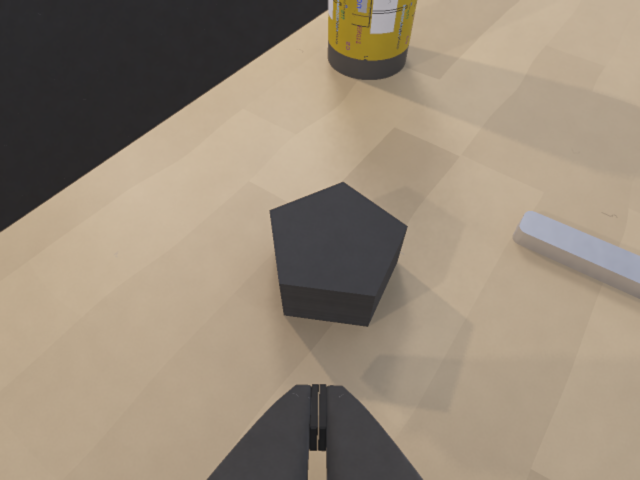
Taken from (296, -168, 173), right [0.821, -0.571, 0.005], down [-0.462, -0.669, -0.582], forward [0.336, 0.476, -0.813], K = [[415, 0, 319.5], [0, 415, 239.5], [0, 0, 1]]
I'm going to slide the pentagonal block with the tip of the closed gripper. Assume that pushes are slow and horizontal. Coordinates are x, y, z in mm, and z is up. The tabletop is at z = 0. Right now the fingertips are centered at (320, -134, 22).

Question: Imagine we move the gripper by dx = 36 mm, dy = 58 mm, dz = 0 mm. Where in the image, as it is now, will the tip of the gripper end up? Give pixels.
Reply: (311, 238)

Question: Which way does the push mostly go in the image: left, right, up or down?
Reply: up

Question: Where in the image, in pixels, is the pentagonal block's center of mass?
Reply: (333, 254)

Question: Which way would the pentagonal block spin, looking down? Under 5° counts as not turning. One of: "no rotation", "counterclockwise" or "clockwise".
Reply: clockwise
